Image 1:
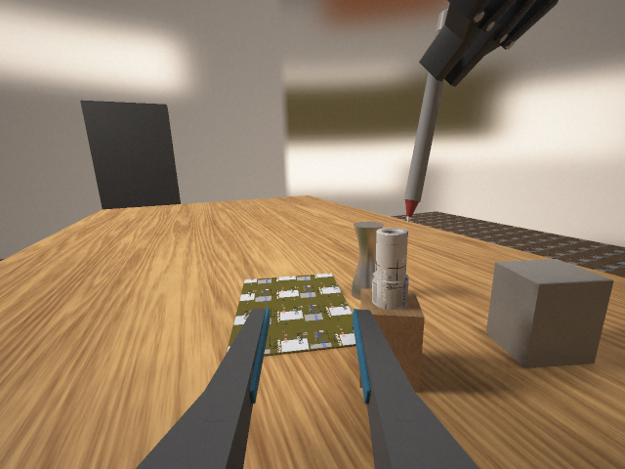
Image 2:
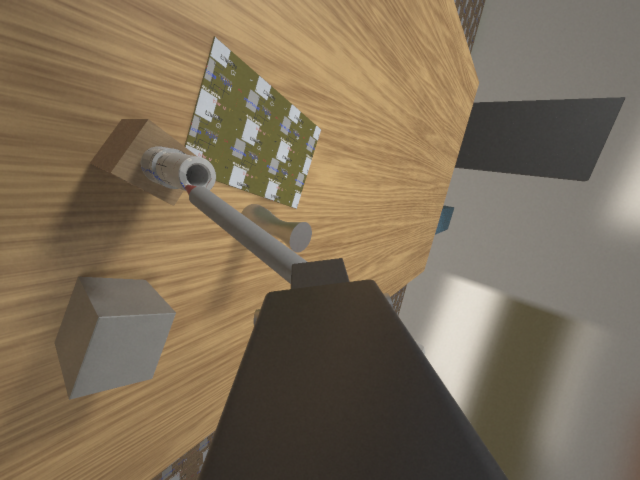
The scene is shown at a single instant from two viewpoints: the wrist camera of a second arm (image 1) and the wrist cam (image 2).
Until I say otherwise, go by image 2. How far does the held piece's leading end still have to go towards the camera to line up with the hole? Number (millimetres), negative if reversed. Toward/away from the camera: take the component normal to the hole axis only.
-9

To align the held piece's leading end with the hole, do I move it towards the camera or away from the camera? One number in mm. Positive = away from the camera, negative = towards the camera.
9

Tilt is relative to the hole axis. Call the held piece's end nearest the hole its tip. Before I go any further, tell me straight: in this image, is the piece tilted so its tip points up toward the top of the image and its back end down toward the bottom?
Yes

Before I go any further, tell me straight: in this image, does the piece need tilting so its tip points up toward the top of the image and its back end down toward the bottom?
No

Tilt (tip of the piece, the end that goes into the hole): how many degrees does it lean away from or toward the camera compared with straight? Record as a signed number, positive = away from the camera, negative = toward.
-8°

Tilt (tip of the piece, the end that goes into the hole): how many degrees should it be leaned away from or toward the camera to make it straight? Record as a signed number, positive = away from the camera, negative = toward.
8°
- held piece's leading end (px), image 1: (408, 222)
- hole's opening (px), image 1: (392, 231)
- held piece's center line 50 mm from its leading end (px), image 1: (423, 141)
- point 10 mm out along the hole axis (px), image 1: (392, 215)
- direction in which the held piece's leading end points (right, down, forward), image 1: [-0.17, 0.98, 0.08]
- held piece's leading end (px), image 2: (184, 184)
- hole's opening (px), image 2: (198, 176)
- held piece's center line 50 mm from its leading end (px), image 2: (247, 233)
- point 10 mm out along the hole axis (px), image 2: (207, 178)
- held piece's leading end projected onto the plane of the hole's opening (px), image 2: (178, 182)
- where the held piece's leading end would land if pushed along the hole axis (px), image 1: (407, 233)

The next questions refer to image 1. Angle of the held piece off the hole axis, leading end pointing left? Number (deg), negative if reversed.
8

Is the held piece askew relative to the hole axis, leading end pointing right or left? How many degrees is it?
left, 8°
